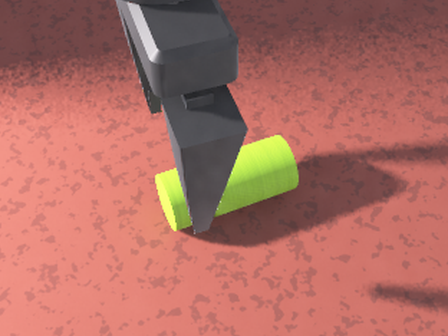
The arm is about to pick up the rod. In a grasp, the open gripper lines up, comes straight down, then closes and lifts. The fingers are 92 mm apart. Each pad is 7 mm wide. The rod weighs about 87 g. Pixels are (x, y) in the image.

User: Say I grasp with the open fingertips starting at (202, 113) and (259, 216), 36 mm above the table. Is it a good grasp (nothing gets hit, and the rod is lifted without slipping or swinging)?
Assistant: No
